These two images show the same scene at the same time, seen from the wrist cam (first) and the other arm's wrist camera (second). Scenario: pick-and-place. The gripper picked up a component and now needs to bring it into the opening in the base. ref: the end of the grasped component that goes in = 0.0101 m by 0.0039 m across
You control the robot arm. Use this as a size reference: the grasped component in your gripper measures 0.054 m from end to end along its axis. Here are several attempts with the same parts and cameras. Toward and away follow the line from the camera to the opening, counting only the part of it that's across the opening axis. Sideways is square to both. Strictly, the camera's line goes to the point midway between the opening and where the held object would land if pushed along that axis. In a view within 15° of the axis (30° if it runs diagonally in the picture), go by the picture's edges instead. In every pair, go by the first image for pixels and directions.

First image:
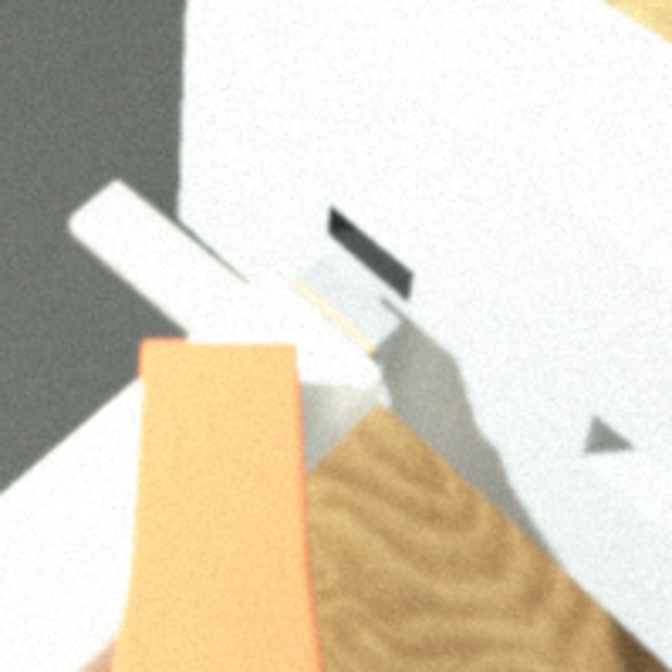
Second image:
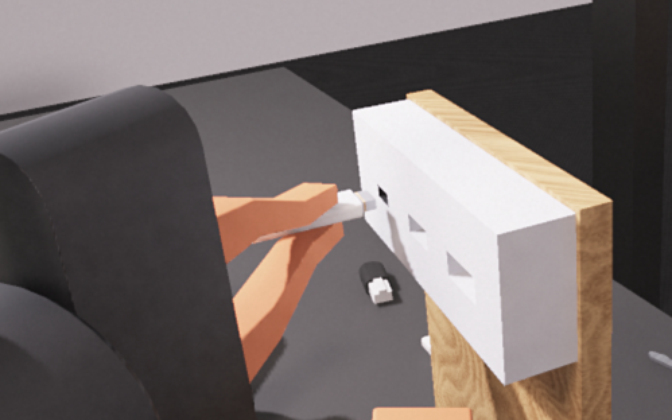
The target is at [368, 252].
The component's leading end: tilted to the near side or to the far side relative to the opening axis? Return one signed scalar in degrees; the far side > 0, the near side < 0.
0

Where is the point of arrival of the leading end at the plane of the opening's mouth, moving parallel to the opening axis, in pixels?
[394, 267]

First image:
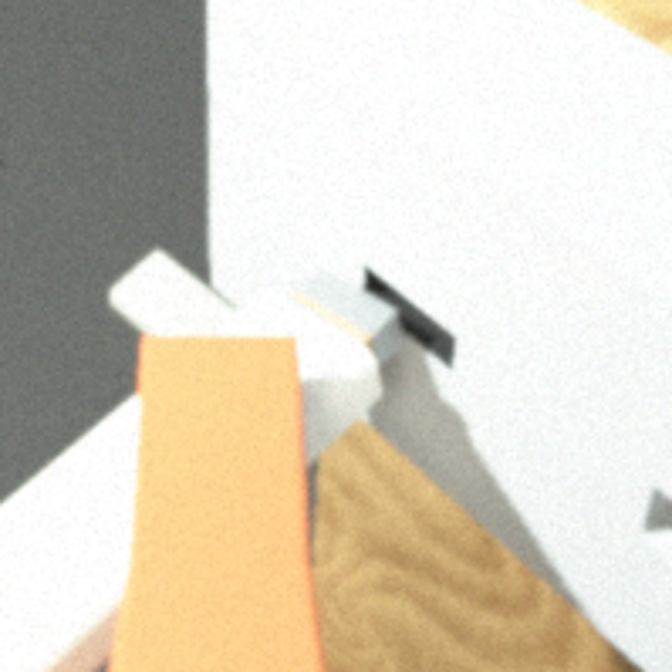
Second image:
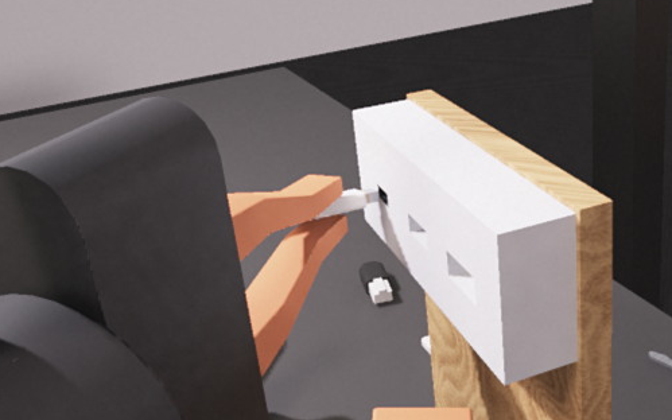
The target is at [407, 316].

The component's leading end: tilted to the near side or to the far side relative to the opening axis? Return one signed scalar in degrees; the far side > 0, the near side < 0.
0

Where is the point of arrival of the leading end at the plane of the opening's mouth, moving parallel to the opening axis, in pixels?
[372, 295]

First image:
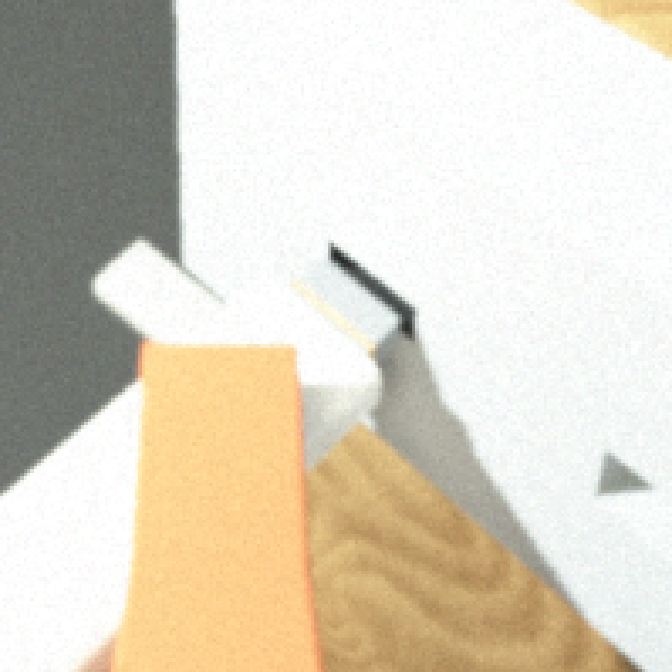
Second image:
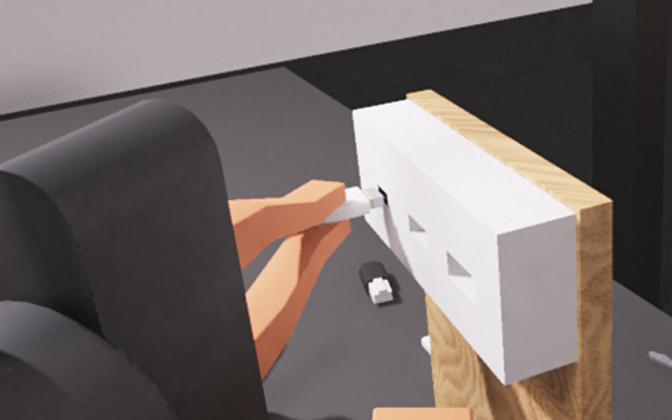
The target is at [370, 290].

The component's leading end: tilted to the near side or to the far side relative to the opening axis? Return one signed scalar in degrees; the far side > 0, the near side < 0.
0

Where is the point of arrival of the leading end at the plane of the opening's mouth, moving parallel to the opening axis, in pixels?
[370, 290]

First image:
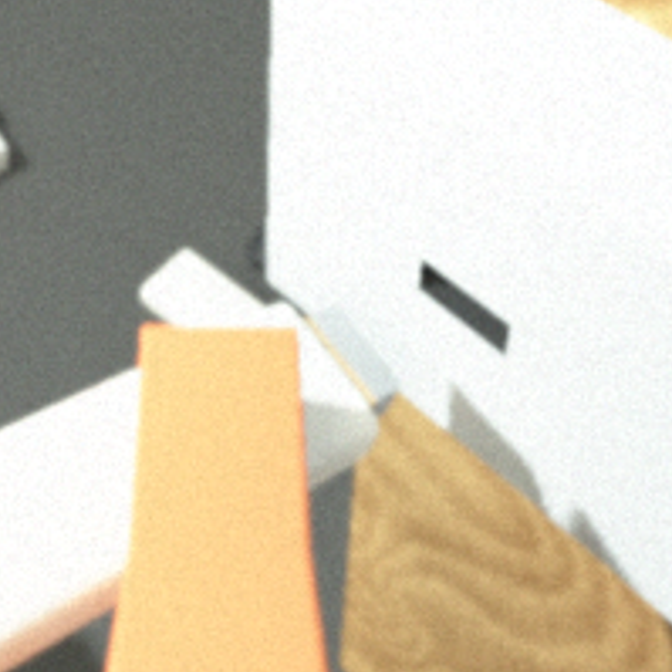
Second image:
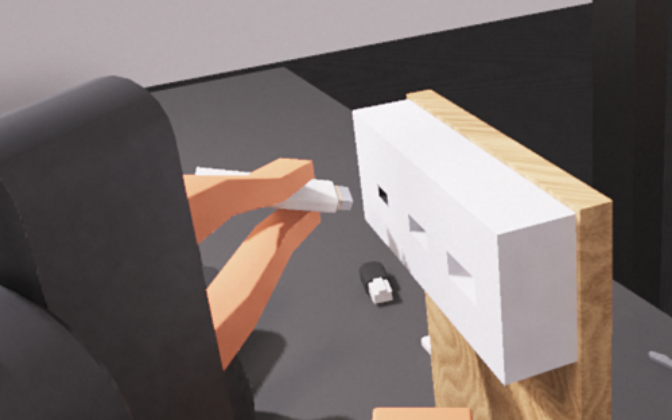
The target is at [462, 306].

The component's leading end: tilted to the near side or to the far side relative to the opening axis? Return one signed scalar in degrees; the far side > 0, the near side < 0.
+15

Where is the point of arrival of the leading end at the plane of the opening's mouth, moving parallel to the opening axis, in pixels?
[437, 284]

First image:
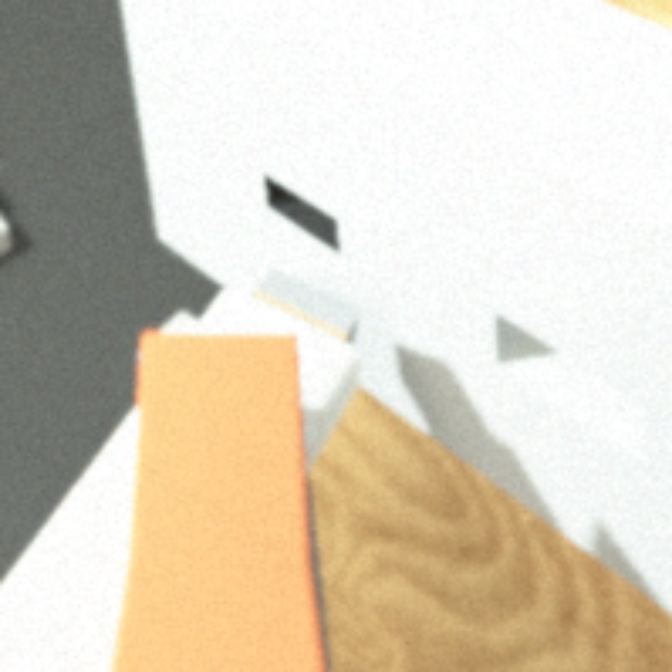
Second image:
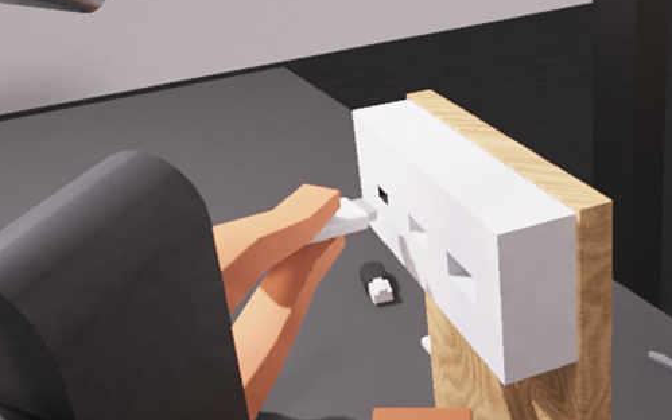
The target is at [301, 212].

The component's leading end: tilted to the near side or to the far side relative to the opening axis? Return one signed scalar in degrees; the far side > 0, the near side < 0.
+17

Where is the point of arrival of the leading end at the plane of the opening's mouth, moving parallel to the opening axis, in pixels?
[369, 252]

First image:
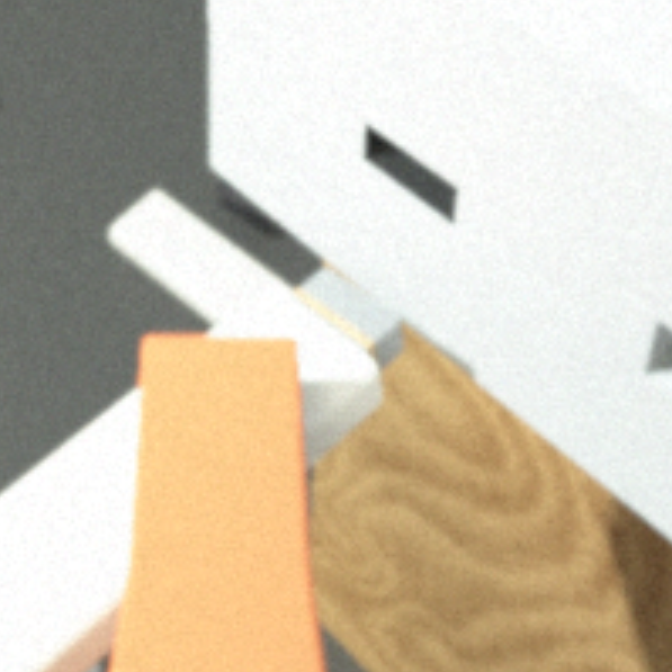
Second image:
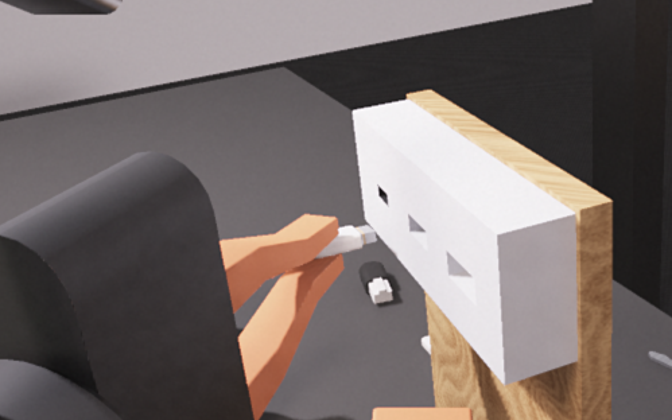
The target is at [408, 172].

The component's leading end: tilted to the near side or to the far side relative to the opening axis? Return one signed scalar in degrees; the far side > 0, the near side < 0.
-1

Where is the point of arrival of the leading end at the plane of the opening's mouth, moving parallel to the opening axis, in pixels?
[404, 270]
